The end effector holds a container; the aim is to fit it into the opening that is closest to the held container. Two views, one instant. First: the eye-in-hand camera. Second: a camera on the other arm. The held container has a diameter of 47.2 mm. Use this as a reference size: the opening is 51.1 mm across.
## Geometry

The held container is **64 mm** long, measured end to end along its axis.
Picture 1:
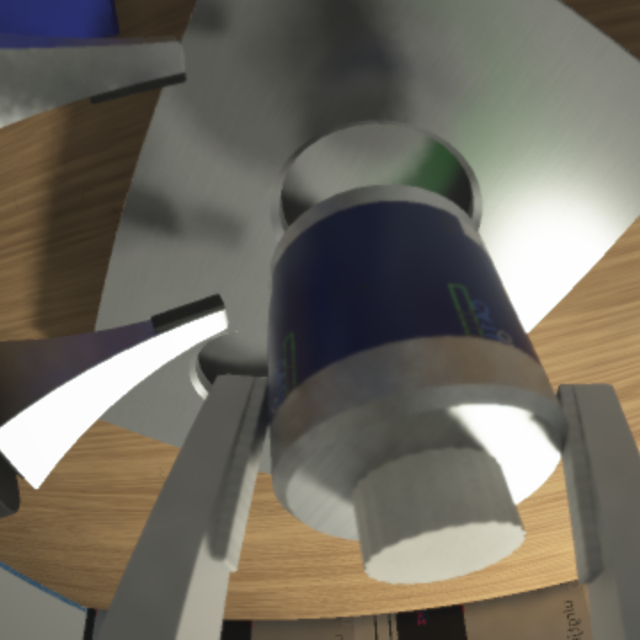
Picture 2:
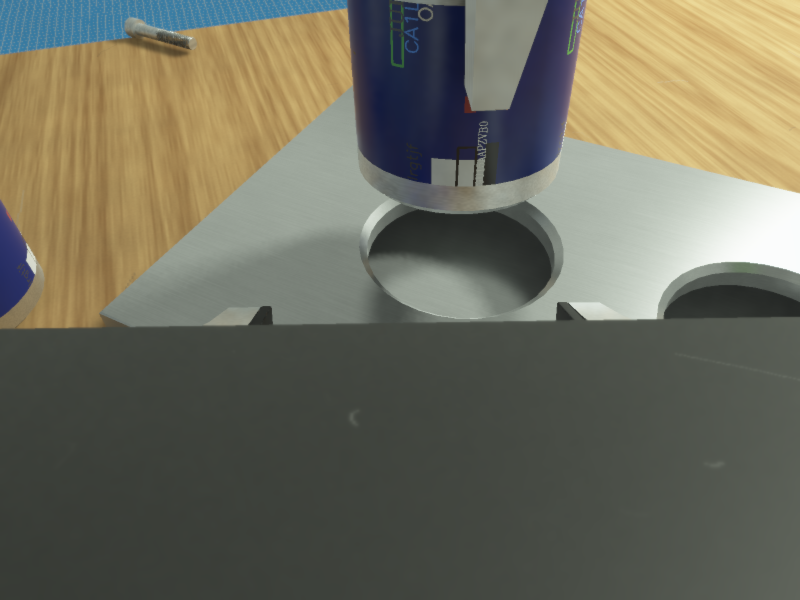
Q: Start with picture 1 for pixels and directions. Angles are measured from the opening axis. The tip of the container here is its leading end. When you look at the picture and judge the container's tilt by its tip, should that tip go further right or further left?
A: The tip should go further right.
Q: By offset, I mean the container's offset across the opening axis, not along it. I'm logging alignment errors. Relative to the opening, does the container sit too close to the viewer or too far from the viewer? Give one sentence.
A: It sits too close to the viewer.
